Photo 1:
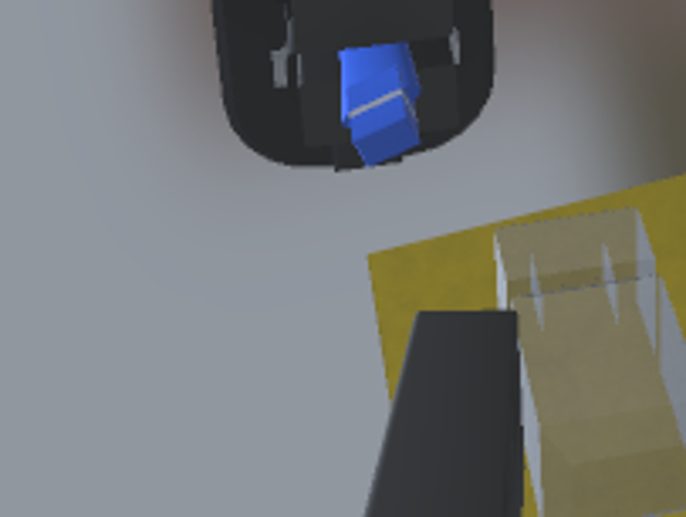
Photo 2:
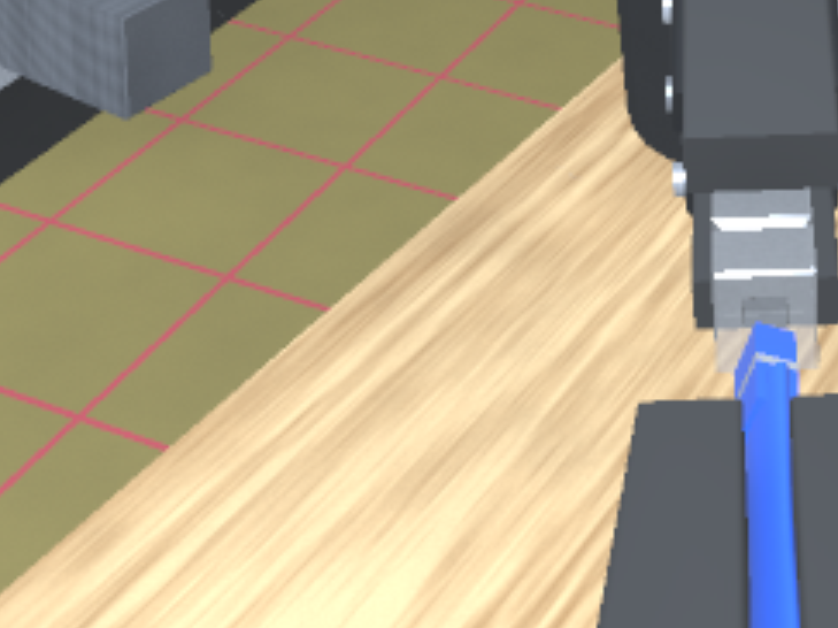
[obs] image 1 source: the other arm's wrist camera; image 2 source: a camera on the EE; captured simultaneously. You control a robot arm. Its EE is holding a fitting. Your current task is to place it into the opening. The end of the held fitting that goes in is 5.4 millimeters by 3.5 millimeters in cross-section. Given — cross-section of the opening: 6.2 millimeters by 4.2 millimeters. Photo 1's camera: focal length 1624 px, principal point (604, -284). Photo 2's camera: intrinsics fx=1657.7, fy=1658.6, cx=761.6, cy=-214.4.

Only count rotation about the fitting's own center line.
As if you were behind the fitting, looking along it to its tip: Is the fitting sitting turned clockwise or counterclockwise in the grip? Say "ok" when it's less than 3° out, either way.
clockwise
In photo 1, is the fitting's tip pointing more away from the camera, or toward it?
toward
